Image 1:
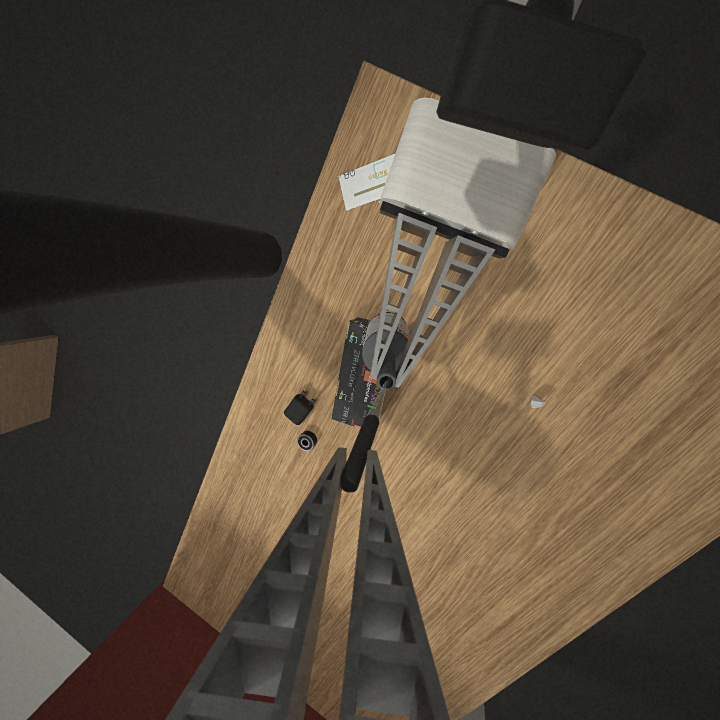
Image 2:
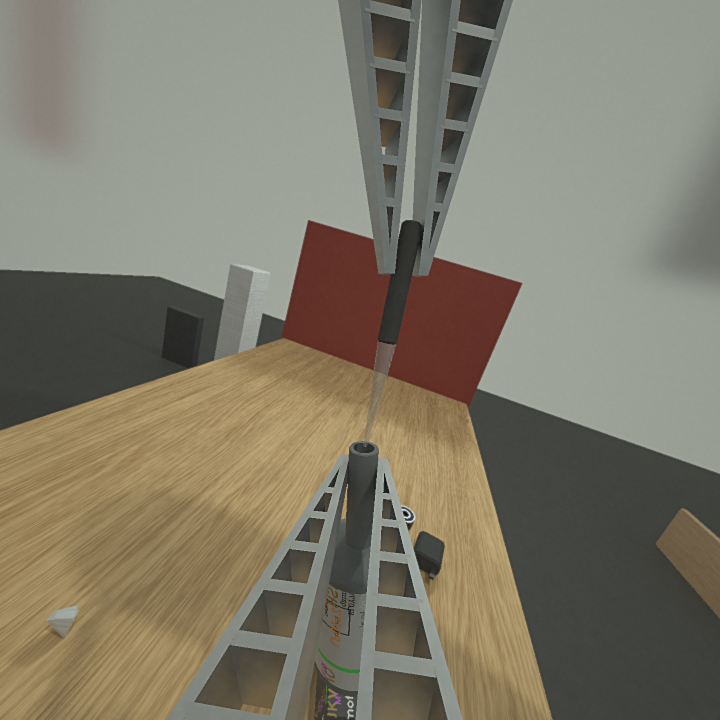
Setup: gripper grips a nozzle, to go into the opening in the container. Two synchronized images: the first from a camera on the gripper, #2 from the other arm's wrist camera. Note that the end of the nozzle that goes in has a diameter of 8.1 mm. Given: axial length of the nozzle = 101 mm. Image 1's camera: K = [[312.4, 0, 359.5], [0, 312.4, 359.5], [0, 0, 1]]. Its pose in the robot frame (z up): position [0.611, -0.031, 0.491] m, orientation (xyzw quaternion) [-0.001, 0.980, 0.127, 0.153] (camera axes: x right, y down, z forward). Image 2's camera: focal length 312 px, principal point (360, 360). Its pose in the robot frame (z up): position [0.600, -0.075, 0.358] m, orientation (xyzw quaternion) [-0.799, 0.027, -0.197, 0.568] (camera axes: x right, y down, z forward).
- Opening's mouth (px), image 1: (386, 382)
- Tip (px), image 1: (386, 381)
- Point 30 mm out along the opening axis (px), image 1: (385, 403)
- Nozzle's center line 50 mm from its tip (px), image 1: (371, 420)
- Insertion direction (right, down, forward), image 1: [0.09, -0.39, 0.92]
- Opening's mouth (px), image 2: (364, 447)
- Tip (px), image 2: (364, 446)
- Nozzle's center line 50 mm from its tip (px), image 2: (387, 341)
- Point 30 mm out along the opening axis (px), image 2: (367, 387)
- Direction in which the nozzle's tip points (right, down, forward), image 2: [-0.19, 0.97, 0.16]
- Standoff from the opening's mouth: 1.7 mm
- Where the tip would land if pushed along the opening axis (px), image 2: (364, 449)
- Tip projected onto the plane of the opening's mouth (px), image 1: (386, 380)
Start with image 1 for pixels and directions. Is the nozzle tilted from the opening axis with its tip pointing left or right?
Right
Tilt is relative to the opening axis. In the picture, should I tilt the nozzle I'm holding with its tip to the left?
Yes
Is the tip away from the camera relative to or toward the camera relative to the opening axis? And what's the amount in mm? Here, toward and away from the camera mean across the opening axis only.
Toward, 1.5 mm
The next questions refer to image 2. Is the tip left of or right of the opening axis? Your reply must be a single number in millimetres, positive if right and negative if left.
0.4
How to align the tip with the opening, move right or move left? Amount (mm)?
Left, 0.4 mm
